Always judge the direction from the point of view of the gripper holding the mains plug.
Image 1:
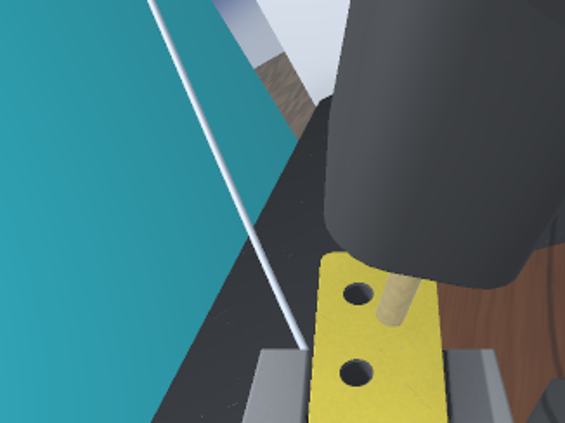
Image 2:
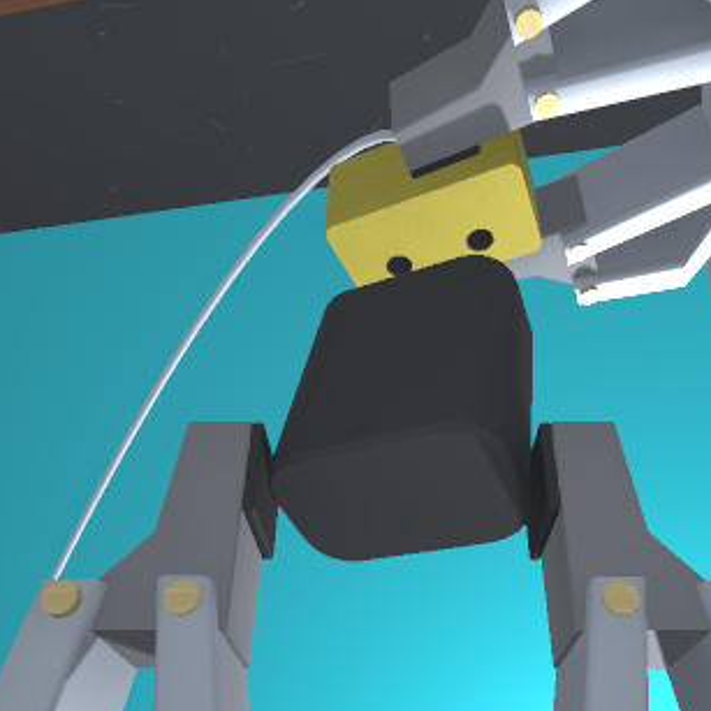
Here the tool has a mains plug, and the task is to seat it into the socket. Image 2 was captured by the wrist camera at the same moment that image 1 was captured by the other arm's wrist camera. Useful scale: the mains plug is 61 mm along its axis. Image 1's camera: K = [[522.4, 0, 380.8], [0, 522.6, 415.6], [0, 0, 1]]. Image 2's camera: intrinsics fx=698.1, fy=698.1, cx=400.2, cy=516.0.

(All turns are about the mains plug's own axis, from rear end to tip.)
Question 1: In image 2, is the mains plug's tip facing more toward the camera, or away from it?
Away
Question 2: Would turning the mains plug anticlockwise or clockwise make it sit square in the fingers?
Clockwise
